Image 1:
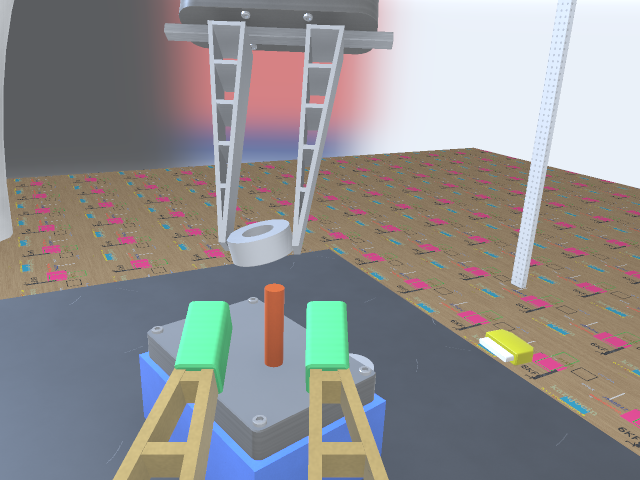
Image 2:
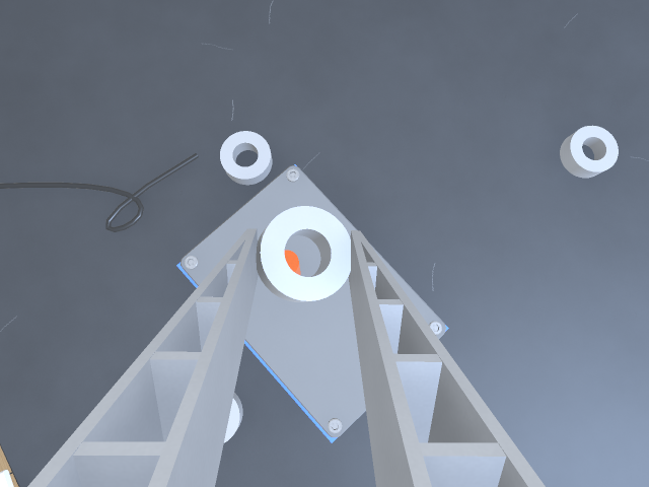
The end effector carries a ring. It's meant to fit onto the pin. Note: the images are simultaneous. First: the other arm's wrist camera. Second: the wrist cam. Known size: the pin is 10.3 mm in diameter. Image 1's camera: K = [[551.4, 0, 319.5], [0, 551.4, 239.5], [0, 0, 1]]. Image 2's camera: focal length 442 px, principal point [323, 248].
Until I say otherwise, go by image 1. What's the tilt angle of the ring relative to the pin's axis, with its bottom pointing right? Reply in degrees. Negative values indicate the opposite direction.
+15
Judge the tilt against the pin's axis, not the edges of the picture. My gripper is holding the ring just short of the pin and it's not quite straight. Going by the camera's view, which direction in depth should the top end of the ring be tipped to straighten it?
Toward the camera
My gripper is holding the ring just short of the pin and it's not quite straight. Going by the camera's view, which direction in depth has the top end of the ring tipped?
Away from the camera
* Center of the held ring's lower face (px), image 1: [264, 253]
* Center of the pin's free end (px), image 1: [274, 287]
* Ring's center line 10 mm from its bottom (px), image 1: [259, 235]
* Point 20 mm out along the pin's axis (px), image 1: [275, 252]
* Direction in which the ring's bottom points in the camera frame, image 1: [0.22, 0.92, 0.31]
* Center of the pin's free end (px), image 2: [286, 262]
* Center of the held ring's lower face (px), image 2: [299, 257]
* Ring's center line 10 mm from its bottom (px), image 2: [306, 253]
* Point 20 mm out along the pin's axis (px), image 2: [283, 255]
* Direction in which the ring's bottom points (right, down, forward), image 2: [-0.29, 0.15, 0.95]
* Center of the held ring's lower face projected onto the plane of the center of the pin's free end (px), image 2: [300, 264]
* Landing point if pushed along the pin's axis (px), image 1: [264, 286]
